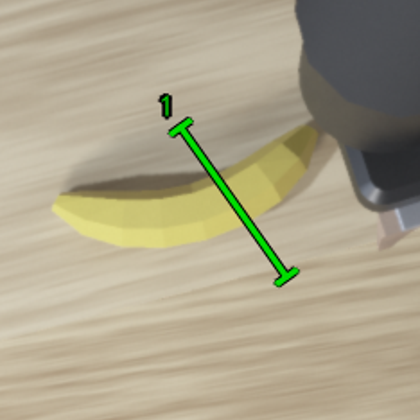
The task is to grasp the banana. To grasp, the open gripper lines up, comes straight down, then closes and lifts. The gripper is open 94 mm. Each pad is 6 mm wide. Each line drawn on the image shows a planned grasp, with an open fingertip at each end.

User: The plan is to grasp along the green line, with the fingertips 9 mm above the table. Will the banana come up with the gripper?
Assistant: Yes
